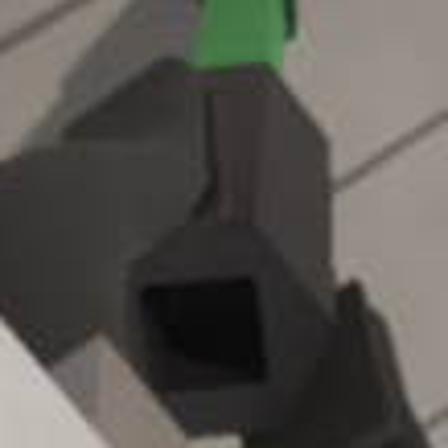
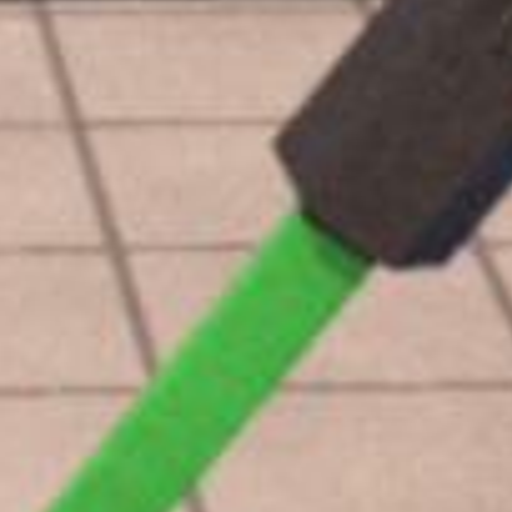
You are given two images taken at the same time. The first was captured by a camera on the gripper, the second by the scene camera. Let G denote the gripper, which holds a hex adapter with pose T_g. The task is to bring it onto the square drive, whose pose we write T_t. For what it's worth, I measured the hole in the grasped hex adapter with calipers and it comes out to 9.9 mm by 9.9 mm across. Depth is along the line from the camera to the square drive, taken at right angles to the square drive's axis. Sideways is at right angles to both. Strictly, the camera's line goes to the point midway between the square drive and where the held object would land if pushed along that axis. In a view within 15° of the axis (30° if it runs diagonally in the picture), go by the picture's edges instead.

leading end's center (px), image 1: [227, 150]
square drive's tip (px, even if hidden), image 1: [228, 143]
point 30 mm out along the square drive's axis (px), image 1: [213, 250]
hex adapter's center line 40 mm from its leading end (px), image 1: [206, 304]
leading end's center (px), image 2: [355, 207]
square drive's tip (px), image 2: [340, 226]
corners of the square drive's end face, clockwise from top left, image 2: [308, 183], [383, 237], [373, 271], [297, 215]
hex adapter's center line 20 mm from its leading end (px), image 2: [476, 60]
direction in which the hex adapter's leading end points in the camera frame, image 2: [-0.53, 0.71, 0.46]
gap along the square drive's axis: 3 mm
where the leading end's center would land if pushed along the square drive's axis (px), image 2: [340, 226]
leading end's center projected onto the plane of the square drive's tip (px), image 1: [228, 142]

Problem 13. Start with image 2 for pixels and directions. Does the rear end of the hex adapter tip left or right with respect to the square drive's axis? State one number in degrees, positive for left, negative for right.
0

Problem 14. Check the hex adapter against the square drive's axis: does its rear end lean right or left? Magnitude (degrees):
0°
